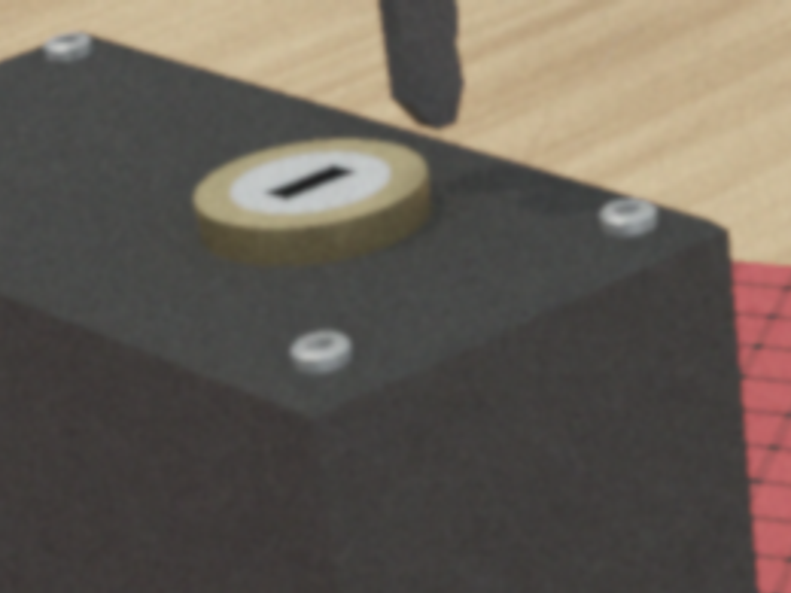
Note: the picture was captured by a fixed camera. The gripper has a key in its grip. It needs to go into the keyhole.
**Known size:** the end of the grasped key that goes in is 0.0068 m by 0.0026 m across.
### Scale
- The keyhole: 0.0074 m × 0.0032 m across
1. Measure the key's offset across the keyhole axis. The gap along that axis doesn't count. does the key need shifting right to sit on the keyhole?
no
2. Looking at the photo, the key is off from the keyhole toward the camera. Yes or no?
No
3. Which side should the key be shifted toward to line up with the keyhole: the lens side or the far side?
the lens side
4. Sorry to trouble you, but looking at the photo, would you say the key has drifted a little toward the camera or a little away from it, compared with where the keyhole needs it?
away
